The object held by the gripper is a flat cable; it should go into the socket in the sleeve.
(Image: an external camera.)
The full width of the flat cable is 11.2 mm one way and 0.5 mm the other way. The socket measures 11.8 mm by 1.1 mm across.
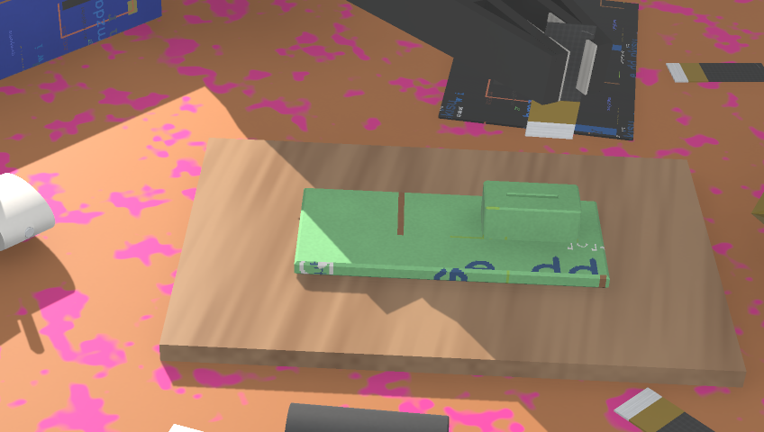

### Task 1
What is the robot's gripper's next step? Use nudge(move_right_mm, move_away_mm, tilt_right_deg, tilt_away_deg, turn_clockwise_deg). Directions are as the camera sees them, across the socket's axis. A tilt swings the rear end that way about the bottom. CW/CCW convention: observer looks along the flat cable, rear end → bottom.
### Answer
nudge(-2.1, -4.0, -4, -1, 4)
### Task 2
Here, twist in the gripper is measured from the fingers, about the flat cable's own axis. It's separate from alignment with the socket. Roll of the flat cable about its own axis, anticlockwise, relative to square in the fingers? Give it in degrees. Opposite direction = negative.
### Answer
-29
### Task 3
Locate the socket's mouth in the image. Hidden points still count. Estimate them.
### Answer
(532, 195)
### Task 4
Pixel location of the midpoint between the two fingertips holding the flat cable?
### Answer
(577, 73)
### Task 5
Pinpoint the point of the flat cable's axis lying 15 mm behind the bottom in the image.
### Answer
(560, 80)
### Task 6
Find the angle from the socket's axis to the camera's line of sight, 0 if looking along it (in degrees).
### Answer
57
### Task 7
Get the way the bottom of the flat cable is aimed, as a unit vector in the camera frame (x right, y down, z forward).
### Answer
[-0.11, 0.82, 0.56]
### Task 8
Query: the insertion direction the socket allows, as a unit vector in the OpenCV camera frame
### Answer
[-0.04, 0.82, 0.56]
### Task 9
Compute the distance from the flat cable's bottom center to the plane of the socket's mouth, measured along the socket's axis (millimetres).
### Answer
14
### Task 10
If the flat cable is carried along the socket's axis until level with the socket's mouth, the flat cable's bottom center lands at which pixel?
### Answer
(542, 187)
